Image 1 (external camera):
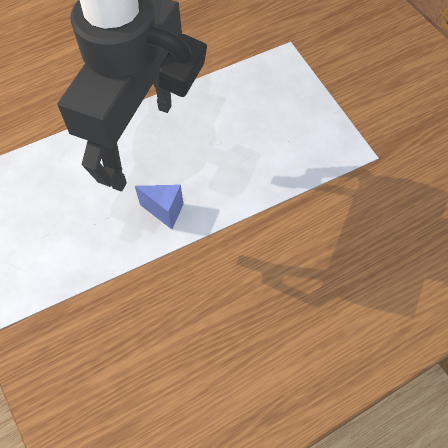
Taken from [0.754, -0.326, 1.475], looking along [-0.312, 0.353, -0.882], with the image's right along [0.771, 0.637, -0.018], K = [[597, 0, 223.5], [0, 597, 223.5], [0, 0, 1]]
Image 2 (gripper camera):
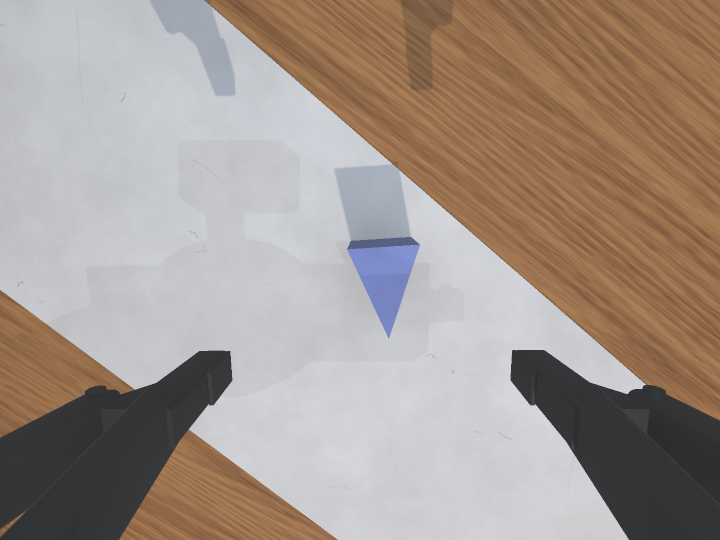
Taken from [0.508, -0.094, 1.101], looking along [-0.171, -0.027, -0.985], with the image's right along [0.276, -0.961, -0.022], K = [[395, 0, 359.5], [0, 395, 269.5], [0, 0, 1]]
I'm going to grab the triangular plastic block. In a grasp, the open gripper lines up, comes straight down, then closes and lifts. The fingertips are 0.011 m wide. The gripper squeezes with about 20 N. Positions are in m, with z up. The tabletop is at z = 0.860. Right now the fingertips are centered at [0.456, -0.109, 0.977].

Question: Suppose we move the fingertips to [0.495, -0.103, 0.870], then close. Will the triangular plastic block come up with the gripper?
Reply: No
